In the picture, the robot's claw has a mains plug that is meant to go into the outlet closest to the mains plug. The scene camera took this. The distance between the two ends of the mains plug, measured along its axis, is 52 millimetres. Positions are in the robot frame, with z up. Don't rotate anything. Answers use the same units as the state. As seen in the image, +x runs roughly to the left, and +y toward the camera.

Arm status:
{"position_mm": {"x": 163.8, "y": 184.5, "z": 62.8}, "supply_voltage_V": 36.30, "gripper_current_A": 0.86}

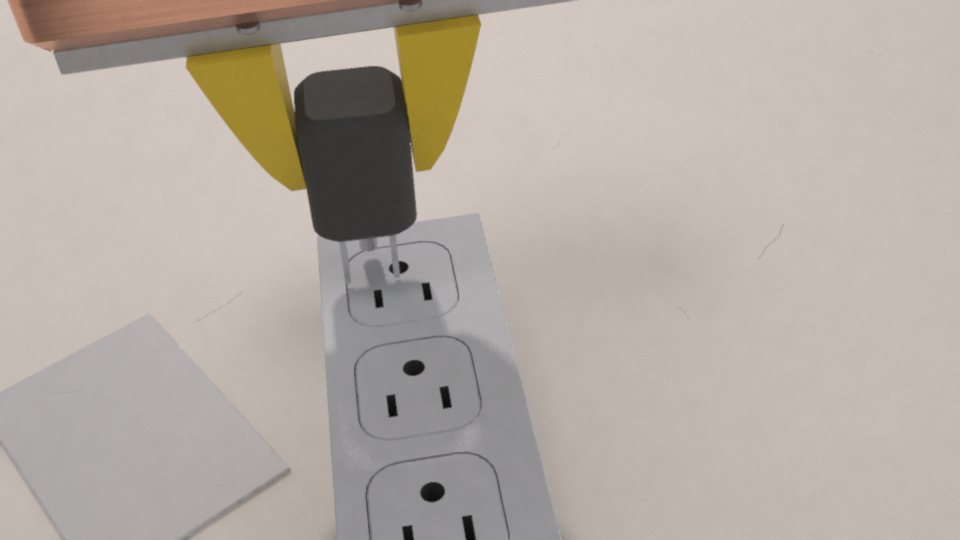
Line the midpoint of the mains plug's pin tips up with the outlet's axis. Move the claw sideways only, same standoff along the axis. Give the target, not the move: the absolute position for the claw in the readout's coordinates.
{"x": 156.7, "y": 190.6, "z": 62.8}
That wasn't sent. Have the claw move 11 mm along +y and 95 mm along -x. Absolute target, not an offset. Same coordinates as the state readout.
{"x": 68.8, "y": 195.5, "z": 62.8}
